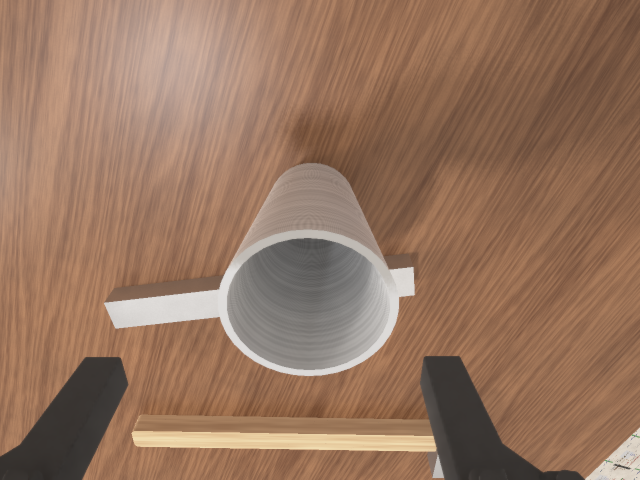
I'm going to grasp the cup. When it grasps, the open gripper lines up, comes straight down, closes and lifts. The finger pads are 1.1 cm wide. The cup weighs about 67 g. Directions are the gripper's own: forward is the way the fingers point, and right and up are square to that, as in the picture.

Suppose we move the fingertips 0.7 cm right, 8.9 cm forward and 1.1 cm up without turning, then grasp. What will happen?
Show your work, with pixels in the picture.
Open fingertips: [212, 203] and [399, 202]
Their height above the table: 6.9 cm
Way in: clear.
The fingers overlap it by 3.5 cm from their tips.
They meet a corner or a slope.
That's too steep for friction to hold.
Answer: It slips out as the fingers close.

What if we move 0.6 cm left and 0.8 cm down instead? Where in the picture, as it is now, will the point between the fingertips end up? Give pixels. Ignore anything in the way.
[254, 393]

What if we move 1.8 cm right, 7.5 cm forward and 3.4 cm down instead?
[331, 305]

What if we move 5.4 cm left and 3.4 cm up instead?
[36, 265]

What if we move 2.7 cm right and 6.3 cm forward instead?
[356, 253]

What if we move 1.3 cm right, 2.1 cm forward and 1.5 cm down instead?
[319, 358]

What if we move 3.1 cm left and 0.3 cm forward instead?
[164, 362]

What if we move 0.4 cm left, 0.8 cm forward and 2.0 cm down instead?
[265, 401]

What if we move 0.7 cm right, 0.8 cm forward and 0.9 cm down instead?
[302, 374]
